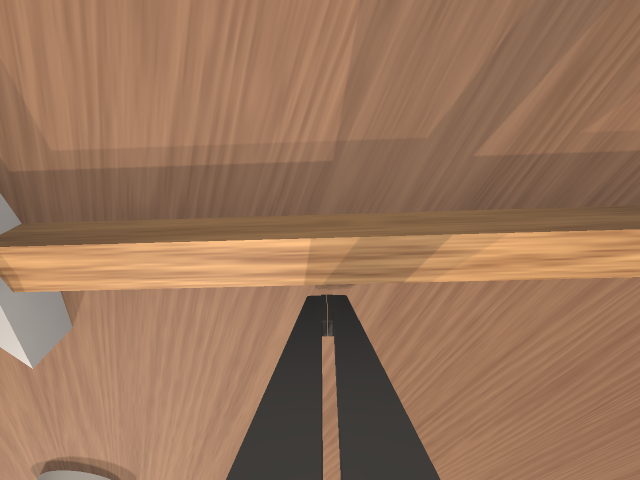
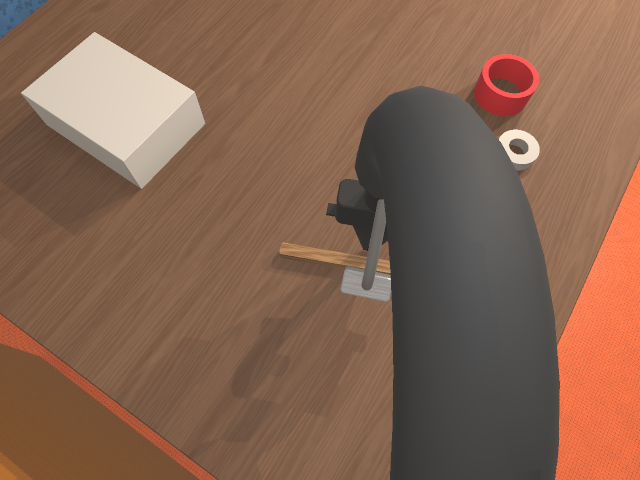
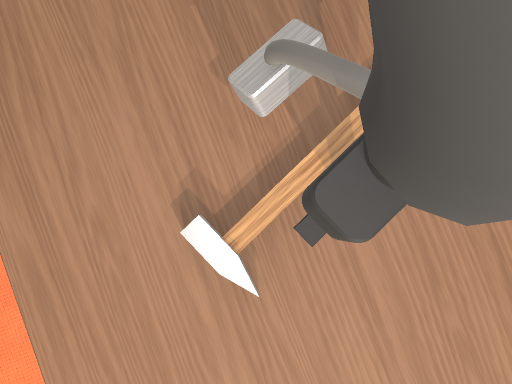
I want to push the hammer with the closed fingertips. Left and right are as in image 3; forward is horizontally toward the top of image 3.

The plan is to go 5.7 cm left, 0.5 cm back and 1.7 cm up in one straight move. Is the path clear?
No
